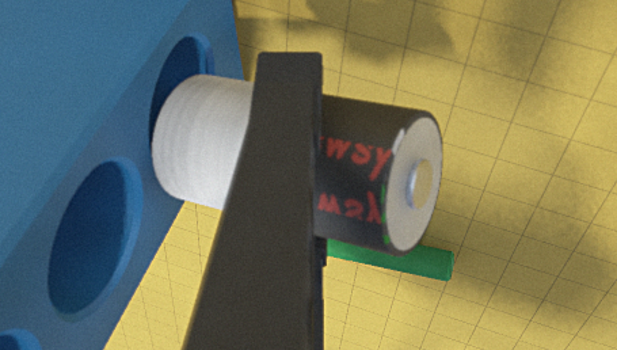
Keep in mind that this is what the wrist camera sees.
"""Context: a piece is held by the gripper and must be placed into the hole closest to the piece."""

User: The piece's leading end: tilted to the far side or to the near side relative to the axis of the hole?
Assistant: far side
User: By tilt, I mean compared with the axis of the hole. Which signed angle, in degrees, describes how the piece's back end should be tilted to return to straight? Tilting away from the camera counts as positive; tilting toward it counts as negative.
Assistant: +15.9°
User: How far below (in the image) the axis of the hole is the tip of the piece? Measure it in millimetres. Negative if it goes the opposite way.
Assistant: +7
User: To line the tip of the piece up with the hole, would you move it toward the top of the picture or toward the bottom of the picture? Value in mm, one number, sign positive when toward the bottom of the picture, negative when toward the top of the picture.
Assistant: -7
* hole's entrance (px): (184, 101)
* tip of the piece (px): (195, 136)
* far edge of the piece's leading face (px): (231, 143)
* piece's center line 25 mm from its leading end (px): (296, 158)
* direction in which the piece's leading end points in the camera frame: [-0.87, -0.13, 0.48]
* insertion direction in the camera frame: [-0.95, -0.19, 0.23]
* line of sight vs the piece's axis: 51.4°
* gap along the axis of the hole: 4 mm
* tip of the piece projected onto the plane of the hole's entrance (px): (177, 132)
